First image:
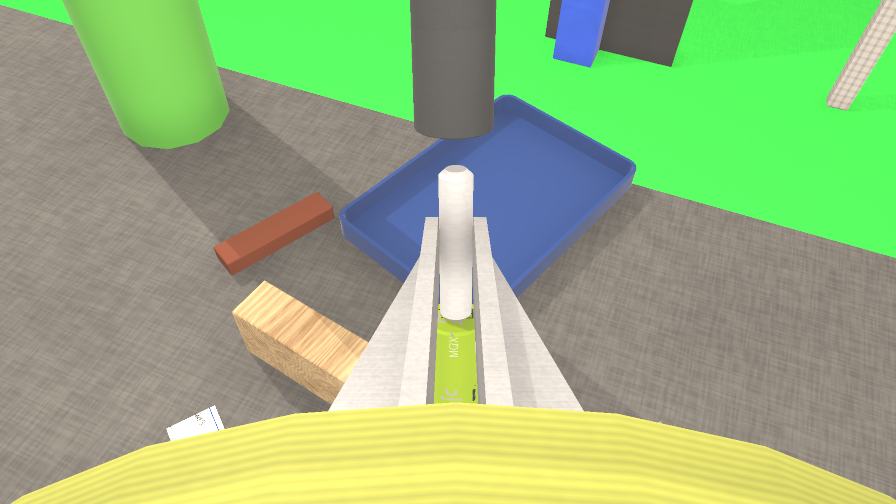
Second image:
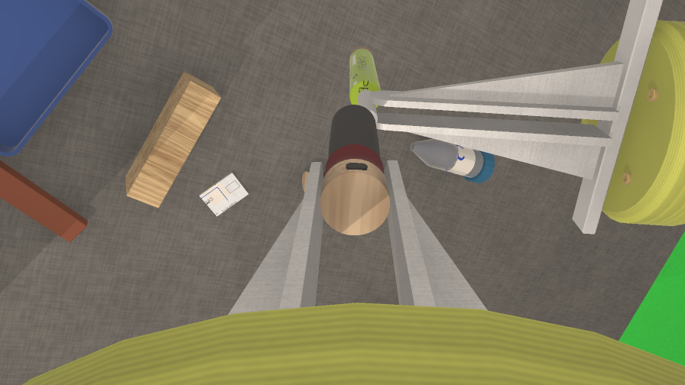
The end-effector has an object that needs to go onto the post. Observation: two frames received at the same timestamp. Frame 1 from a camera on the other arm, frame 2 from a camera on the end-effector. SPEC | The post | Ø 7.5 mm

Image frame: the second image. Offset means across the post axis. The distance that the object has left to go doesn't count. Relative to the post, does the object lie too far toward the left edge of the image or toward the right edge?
It lies too far toward the left edge.
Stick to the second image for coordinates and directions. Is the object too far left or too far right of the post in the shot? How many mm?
Left, 6 mm
